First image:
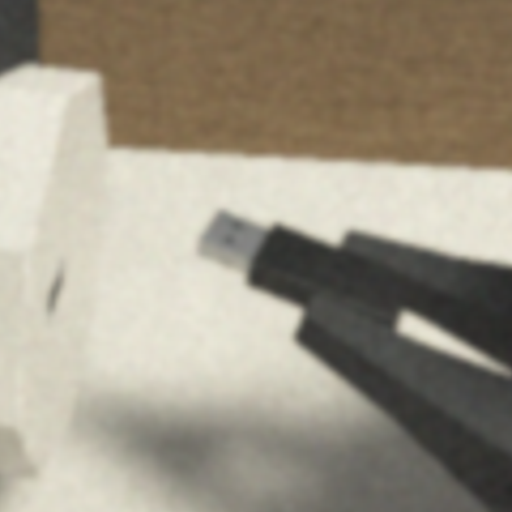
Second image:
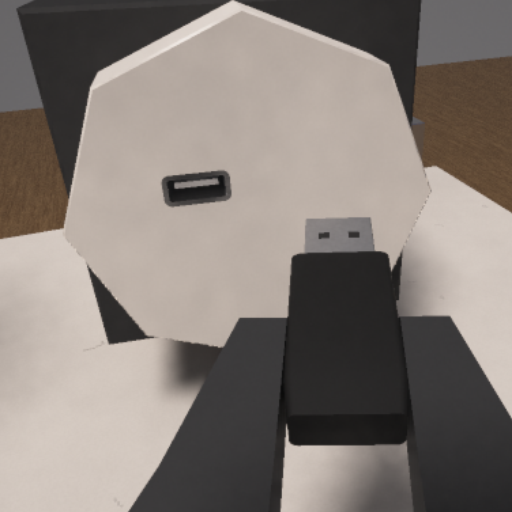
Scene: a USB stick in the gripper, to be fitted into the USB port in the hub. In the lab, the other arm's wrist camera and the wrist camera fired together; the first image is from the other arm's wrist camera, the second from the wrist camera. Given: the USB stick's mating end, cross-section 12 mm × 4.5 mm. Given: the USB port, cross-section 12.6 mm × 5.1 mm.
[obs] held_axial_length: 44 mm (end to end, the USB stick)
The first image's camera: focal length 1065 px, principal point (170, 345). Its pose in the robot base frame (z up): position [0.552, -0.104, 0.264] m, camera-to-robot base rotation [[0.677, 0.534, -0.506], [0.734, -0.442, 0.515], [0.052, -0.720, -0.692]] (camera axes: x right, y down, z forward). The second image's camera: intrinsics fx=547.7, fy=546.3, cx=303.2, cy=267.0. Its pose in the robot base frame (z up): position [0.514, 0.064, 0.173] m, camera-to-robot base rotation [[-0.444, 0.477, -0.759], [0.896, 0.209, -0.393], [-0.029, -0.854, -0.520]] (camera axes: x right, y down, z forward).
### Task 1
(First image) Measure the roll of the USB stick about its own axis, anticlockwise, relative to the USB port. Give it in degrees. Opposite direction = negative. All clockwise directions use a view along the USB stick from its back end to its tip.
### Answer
2

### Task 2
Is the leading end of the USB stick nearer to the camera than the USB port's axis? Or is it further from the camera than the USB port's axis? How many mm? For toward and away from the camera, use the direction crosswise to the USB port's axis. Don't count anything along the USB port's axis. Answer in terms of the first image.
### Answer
Further, 18.9 mm

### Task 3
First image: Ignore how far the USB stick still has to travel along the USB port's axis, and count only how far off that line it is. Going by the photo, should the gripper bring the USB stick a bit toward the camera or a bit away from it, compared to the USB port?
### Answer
A bit toward the camera, 18.9 mm.

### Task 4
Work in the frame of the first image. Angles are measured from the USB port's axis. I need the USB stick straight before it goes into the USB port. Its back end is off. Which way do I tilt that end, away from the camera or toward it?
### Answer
Away from the camera.

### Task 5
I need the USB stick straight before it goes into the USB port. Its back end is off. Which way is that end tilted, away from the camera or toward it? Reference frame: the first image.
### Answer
Toward the camera.

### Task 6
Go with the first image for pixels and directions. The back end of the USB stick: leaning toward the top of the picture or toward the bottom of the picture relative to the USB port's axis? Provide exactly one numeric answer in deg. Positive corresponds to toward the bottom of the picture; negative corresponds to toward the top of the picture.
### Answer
15
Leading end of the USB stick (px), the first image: (206, 230)
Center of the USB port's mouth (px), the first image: (55, 289)
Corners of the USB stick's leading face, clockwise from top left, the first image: (218, 206), (214, 222), (194, 254), (198, 239)
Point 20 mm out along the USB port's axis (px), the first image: (155, 303)
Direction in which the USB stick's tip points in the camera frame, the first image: [-0.91, -0.39, 0.15]
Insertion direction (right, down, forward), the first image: [-0.99, -0.14, 0.07]
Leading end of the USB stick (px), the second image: (338, 227)
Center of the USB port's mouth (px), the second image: (197, 188)
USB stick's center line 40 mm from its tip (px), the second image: (346, 402)
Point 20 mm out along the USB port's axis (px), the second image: (202, 228)
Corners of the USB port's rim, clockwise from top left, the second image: (166, 181), (224, 174), (226, 196), (169, 202)
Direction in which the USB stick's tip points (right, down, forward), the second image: [0.02, -0.63, 0.78]
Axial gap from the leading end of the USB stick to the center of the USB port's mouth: 26.9 mm
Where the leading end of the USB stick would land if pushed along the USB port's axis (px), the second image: (306, 175)
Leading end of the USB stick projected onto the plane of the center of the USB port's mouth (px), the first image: (81, 213)
